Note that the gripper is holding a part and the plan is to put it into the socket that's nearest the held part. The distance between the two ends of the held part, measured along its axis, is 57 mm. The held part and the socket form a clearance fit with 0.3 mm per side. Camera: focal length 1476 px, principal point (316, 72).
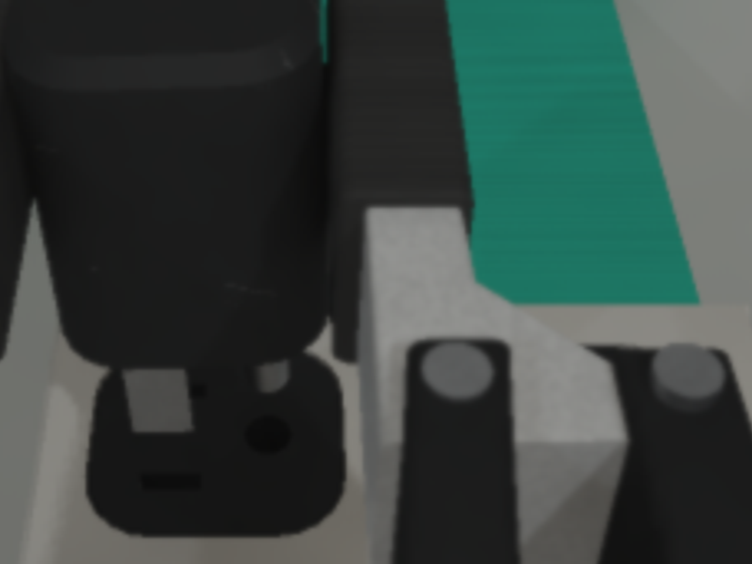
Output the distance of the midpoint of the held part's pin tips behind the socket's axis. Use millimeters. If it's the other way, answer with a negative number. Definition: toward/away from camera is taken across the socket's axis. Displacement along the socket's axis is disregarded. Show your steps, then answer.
Tip at (214, 379), socket at (217, 434)
Gap along the axis ≈ 11.9 mm
Pushed straight in, it lands at (216, 445)
Its miss has a component of 10.4 px toward the viewer
Scale that way ≈ 7.15 px/mm
Offset = 10.4 / 7.15 = 1.5 mm
Answer: -1.5
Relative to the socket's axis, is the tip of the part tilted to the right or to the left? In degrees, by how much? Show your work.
Tip at (214, 379)
50 mm back along its center line: (173, 19)
If it were straight, that would be at (199, 21)
The difference has a component of 25.9 px to the left
At about 11.3 px/mm, that's 25.9 / 11.3 = 2.3 mm
Its back end leans asin(2.3 / 50) = 3° that way, so its tip points to the right
Answer: Right, 3 deg
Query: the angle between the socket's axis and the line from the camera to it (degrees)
37 deg
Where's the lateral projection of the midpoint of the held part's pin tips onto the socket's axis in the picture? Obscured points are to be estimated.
(215, 369)
